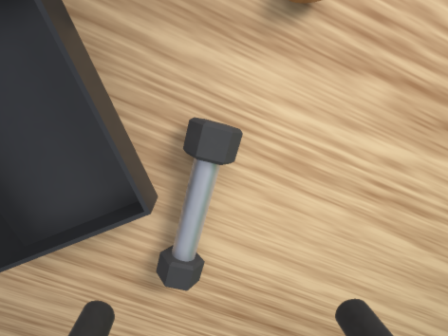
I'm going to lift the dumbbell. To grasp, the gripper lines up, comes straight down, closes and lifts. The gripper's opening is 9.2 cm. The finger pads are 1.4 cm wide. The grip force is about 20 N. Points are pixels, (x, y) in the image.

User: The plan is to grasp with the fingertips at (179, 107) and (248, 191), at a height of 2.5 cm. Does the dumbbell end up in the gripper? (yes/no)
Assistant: no
